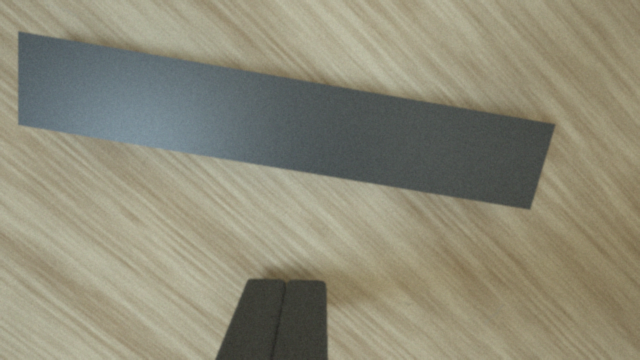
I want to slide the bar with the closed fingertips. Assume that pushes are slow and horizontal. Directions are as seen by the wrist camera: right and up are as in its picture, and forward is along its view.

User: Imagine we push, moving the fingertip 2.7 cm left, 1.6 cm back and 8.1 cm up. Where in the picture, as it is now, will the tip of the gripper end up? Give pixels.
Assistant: (188, 35)

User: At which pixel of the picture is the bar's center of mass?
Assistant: (287, 123)

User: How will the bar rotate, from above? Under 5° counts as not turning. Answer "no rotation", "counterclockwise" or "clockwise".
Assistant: clockwise

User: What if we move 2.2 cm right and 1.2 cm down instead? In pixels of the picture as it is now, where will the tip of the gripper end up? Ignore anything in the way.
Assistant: (351, 334)
